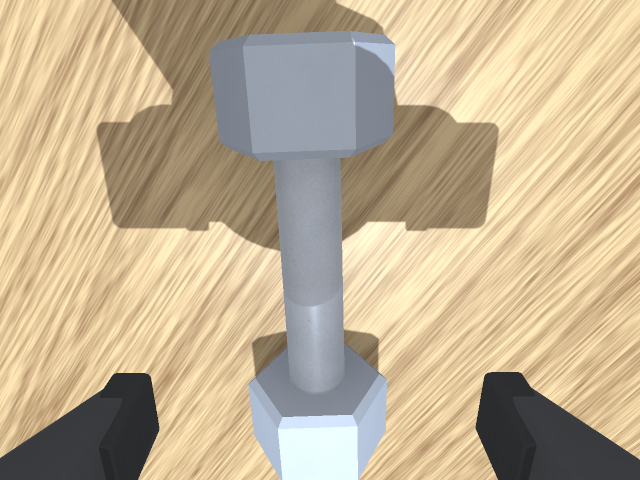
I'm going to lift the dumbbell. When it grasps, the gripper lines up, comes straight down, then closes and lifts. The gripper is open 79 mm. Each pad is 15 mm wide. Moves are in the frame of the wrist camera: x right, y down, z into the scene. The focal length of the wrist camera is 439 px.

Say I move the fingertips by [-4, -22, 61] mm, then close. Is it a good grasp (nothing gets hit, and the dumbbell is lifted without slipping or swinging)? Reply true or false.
false
